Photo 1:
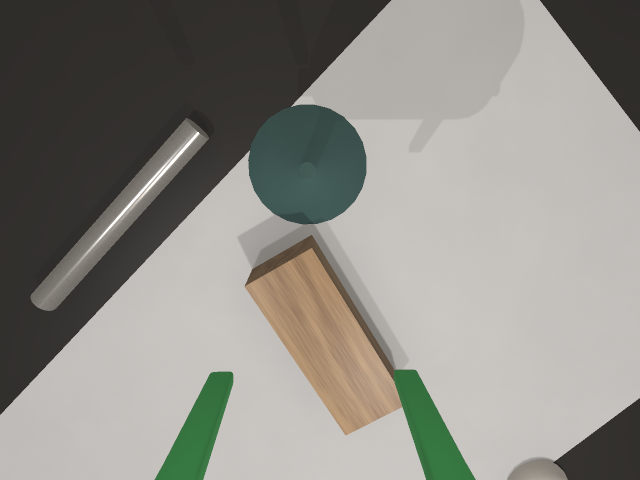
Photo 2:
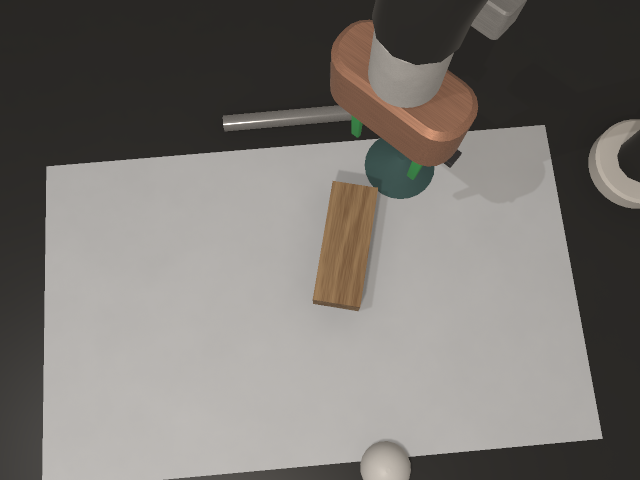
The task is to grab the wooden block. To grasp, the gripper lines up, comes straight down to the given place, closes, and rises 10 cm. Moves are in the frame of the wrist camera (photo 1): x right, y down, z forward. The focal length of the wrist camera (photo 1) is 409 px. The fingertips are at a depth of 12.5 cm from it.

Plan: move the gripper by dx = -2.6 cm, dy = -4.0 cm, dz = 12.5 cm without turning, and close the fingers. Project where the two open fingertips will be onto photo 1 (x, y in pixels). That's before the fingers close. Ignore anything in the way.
(234, 242) and (314, 241)

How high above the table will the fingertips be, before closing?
1.0 cm

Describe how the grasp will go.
A finger hits the wooden block on the way in.

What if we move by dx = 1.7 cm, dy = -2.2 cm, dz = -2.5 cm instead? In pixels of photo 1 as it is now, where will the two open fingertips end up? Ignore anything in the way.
(282, 321) and (481, 319)

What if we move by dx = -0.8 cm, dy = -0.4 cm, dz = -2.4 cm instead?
(180, 395) and (379, 392)

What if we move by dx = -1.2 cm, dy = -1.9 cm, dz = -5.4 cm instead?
(99, 371) and (380, 367)

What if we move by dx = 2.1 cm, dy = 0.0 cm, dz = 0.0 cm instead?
(301, 377) and (461, 375)

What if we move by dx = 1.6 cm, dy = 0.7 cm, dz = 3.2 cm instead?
(294, 367) and (421, 365)

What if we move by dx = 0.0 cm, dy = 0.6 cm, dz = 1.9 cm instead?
(244, 375) and (384, 373)
